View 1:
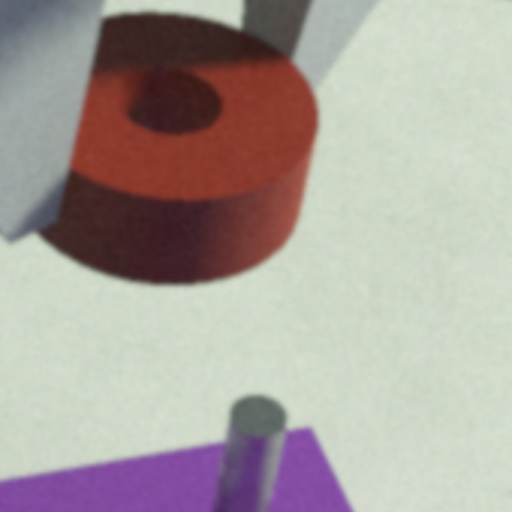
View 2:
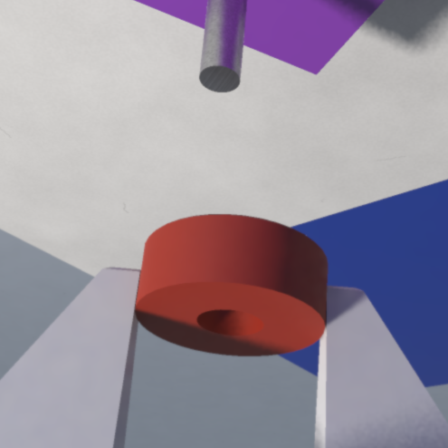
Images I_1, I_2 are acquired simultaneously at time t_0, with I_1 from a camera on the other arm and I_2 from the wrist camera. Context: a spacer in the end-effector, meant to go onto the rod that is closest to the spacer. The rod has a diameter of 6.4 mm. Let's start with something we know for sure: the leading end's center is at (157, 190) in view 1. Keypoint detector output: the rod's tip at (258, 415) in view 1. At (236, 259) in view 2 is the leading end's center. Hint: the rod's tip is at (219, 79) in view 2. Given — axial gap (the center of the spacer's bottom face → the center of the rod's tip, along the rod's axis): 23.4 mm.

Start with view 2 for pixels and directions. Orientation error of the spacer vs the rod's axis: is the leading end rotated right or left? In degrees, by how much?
1° right
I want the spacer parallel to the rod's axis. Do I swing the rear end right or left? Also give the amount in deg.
1° right
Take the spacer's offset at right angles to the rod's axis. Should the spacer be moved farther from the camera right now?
No
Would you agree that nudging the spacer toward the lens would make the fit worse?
No
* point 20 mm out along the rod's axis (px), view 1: (286, 276)
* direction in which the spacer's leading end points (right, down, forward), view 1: [-0.07, 0.61, 0.79]
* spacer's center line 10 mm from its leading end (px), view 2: (230, 316)
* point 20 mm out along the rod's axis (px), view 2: (208, 190)
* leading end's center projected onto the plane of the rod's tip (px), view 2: (246, 138)
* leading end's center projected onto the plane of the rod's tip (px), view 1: (135, 356)
